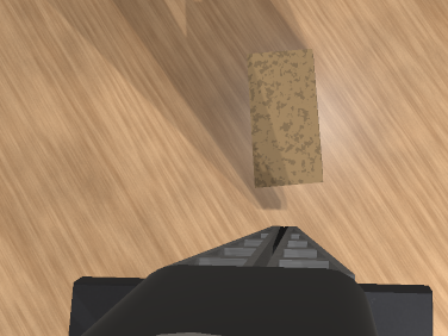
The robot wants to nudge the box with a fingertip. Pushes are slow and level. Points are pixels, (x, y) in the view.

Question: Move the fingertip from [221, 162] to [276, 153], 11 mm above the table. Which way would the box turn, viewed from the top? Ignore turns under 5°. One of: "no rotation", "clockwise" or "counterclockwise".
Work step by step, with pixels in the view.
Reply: In the view, it goes mostly right.
The center of mass is at [287, 117].
The push's line passes below the center of mass.
Pushing right, below the center of mass, turns it counterclockwise.
Answer: counterclockwise
